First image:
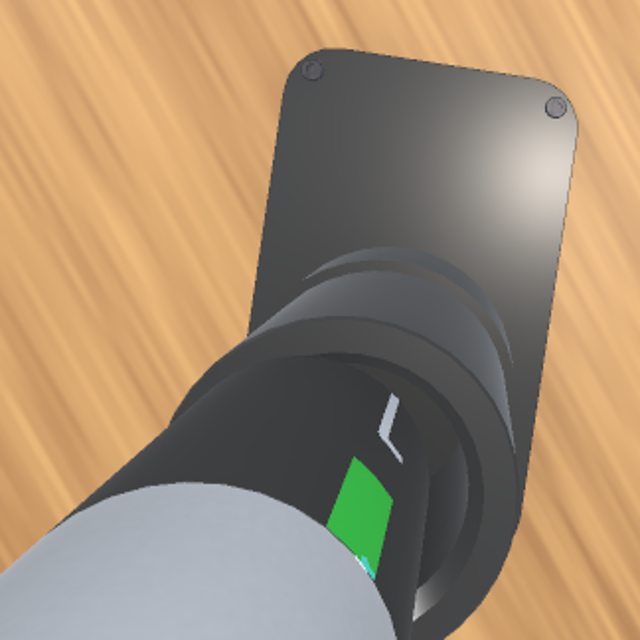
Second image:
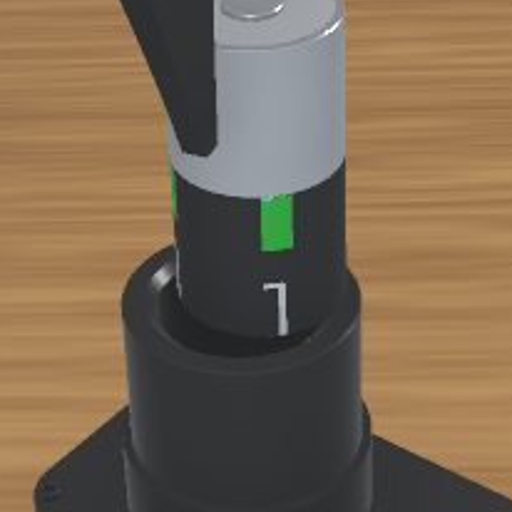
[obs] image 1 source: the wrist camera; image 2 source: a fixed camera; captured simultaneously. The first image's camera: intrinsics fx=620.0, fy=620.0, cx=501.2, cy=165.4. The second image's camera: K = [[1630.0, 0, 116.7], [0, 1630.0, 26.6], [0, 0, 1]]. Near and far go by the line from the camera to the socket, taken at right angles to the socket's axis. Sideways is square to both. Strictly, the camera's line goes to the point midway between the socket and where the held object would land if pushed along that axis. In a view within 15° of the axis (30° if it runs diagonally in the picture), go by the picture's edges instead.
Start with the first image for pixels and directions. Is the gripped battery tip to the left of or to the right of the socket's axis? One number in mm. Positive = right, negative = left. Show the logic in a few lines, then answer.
Leading end at (299, 483), socket at (337, 498)
Gap along the axis ≈ 0.2 mm
Pushed straight in, it lands at (300, 482)
Its miss has a component of 40.6 px left
Scale that way ≈ 7.83 px/mm
Offset = 40.6 / 7.83 = 5.2 mm
Final answer: -5.2

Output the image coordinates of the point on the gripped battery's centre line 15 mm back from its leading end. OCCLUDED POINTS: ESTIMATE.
(259, 559)

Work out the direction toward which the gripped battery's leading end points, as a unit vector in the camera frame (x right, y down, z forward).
[-0.05, -0.01, 1.00]

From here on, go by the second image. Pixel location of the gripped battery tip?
(261, 285)

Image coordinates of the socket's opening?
(240, 296)

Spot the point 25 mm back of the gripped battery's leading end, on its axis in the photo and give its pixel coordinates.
(258, 177)

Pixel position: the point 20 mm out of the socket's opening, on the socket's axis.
(236, 210)

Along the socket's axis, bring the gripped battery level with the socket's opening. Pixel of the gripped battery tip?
(261, 286)
